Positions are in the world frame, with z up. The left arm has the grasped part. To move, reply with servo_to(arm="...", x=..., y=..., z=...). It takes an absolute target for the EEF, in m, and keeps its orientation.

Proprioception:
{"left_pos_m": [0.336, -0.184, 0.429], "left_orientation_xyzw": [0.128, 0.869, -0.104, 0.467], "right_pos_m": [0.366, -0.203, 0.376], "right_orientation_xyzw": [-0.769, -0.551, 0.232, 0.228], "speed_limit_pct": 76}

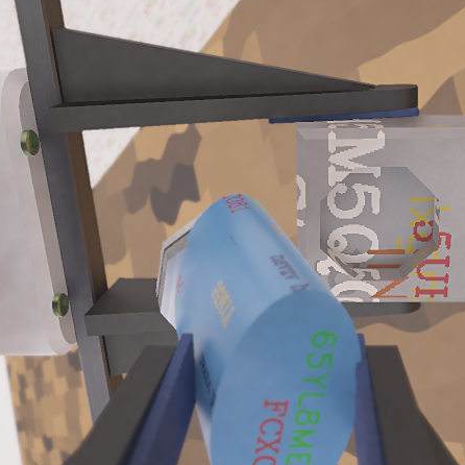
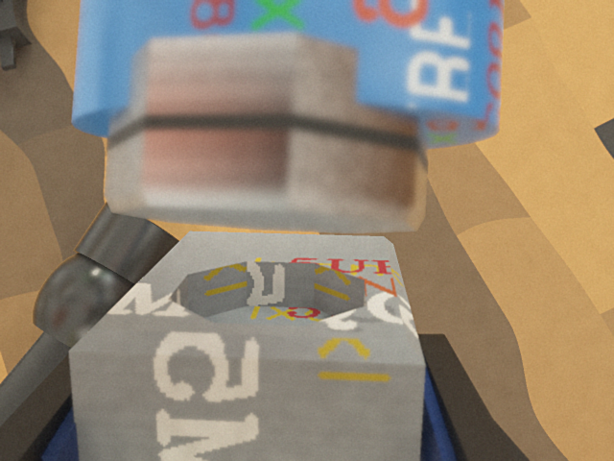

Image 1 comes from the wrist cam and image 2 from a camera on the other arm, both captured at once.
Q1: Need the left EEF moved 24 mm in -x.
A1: servo_to(arm="left", x=0.312, y=-0.184, z=0.429)
